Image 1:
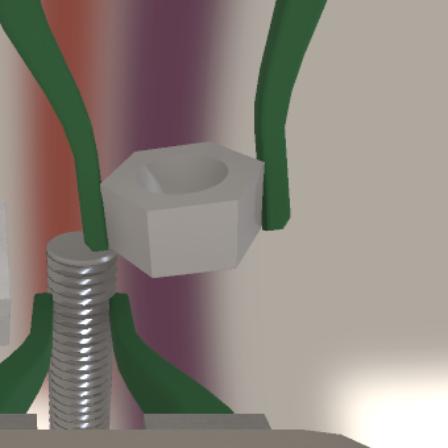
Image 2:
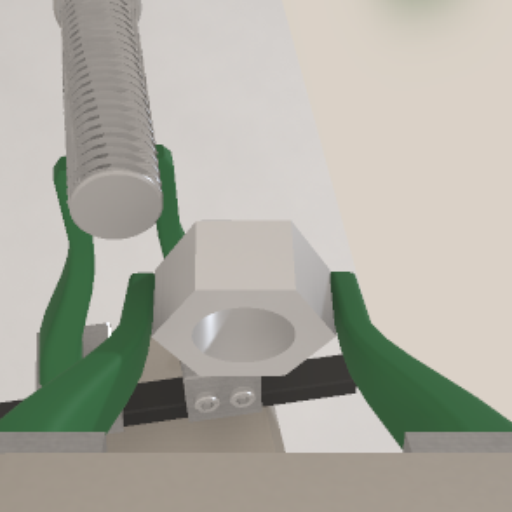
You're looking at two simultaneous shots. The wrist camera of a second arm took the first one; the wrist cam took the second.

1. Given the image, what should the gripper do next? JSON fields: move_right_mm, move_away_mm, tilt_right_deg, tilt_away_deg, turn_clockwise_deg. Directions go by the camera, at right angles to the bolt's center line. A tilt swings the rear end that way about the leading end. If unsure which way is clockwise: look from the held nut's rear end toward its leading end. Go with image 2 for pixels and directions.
{"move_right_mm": -19.0, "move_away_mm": -11.8, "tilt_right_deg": 9, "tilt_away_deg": -4, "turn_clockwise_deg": 0}
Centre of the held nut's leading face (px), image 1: (183,238)
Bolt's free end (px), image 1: (82,245)
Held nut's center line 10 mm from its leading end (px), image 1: (181,191)
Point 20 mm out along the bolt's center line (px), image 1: (83,154)
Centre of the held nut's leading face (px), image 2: (241,268)
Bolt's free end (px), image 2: (116,208)
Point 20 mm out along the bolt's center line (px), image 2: (125,302)
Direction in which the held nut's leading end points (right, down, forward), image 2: [0.01, -0.82, 0.57]
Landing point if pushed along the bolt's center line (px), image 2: (235,239)
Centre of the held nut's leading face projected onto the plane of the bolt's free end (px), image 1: (180,269)

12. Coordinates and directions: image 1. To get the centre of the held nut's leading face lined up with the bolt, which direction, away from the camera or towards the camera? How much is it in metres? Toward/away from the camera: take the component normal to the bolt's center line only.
0.009 m away

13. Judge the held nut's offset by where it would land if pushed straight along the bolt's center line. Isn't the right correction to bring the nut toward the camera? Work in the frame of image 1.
No
